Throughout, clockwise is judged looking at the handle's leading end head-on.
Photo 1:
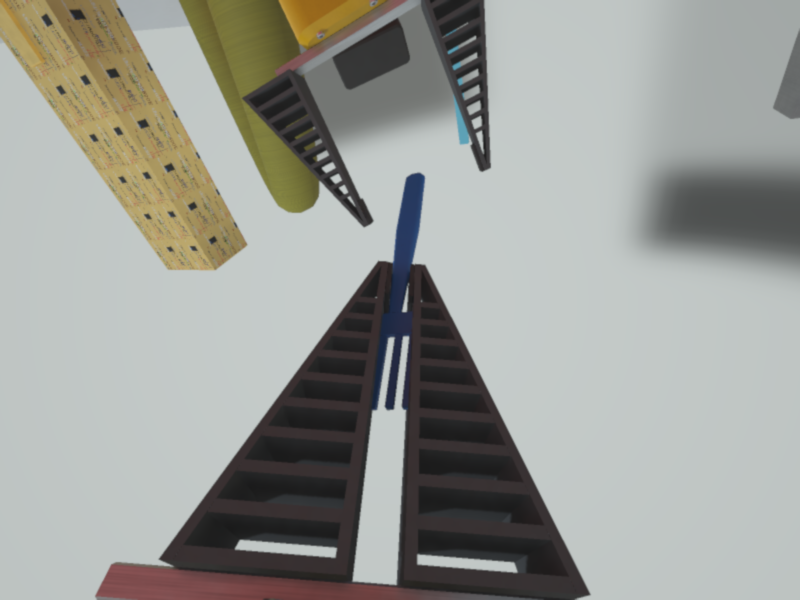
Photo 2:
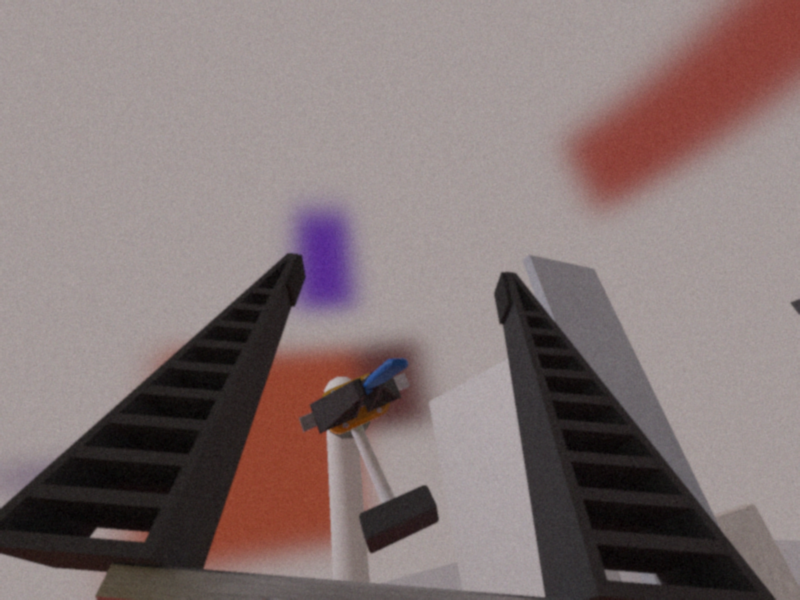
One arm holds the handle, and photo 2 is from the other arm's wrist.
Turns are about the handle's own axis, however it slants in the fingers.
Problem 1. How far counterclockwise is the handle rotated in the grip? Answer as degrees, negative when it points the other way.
-18.1
